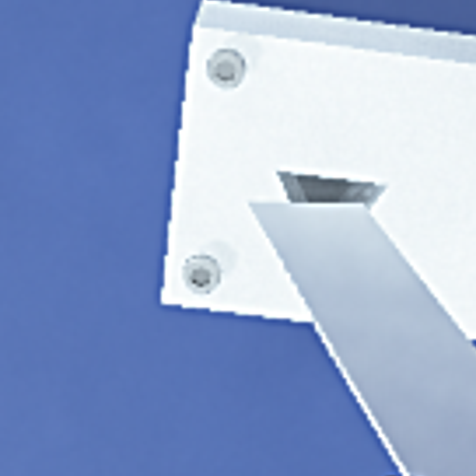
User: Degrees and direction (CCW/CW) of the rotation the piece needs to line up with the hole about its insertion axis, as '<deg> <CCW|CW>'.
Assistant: 4 CW

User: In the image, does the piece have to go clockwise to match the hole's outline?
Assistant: Yes.

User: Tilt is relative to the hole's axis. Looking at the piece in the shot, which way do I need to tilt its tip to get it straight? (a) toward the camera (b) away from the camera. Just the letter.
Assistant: b

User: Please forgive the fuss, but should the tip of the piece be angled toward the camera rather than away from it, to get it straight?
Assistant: No

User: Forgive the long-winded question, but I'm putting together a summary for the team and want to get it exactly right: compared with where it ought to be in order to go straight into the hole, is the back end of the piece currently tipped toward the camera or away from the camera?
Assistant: Away

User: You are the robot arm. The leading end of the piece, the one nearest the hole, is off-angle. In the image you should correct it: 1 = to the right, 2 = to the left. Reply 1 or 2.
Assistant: 1

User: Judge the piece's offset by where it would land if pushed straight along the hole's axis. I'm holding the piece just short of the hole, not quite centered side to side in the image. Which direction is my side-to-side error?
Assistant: Leftward.

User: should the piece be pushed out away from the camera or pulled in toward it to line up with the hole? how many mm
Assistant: pushed out away from the camera, 4 mm

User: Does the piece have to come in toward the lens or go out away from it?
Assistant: out

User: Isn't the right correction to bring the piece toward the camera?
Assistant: No
